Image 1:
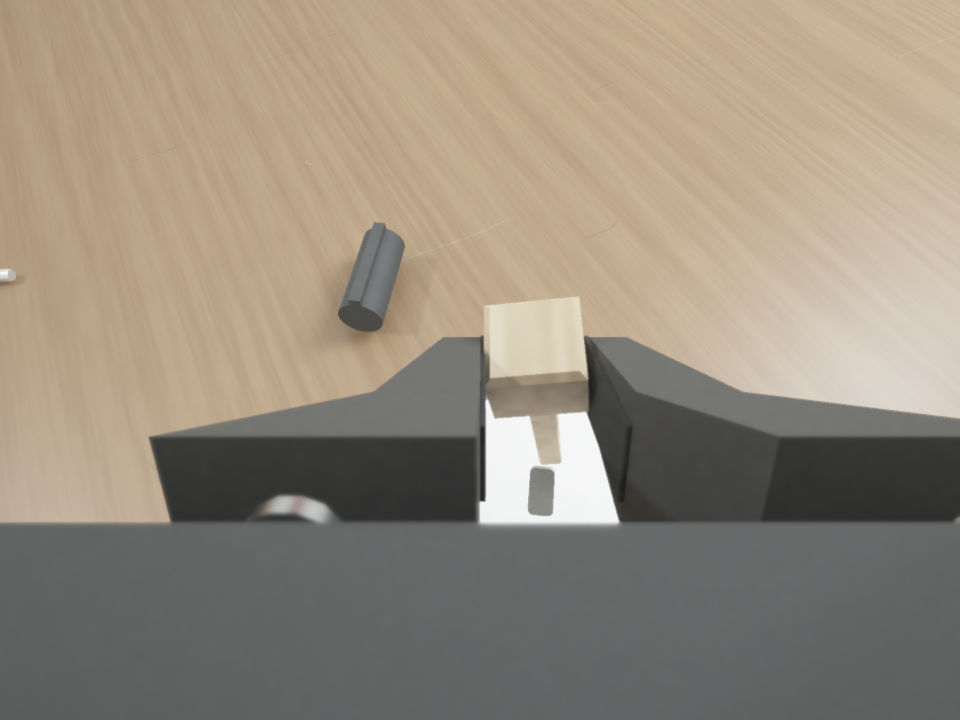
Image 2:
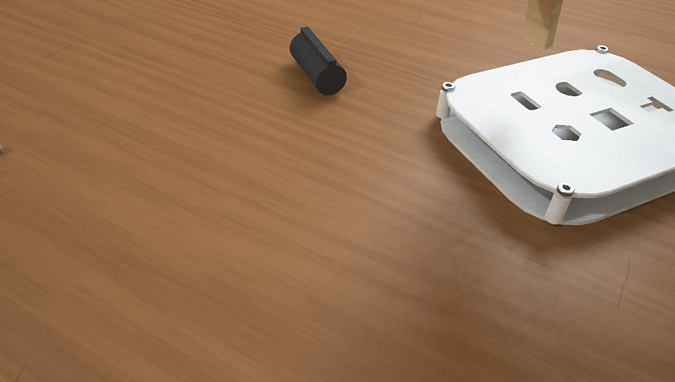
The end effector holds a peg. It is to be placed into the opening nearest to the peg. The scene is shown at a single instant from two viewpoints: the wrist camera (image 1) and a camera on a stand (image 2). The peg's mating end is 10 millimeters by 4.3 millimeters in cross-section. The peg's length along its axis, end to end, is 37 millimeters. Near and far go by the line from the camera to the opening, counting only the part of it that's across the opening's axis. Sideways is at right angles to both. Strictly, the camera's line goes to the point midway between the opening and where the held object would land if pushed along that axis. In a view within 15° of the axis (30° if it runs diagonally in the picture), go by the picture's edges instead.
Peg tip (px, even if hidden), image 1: [549, 441]
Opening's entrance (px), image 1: [541, 490]
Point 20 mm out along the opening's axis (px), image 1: [547, 456]
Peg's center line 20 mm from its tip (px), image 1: [541, 392]
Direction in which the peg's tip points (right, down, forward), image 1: [0.16, 0.51, 0.84]
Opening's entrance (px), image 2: [525, 100]
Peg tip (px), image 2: [536, 43]
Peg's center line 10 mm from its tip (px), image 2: [542, 15]
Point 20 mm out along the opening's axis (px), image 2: [542, 48]
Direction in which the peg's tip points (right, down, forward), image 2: [0.07, 0.69, 0.72]
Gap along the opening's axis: 20.5 mm
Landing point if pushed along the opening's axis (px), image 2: [520, 96]
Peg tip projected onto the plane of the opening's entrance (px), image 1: [543, 477]
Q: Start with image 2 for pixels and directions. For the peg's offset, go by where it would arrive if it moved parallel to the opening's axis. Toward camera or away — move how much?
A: 2.1 mm toward the camera.
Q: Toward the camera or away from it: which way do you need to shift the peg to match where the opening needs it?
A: Toward
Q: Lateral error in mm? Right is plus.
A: -2.1 mm
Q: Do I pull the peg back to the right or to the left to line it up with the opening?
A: right
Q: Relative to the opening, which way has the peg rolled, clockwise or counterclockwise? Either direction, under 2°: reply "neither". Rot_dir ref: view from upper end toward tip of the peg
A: Counterclockwise
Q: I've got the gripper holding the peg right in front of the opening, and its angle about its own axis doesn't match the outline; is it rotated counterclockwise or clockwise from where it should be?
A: It's rotated 6.0° counterclockwise from where it should be.
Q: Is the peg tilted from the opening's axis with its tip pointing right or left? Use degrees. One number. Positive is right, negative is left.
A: 4.6
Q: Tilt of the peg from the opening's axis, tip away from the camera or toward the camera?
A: Away
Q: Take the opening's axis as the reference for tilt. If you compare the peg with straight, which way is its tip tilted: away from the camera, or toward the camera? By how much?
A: Away from the camera, 6.2 degrees
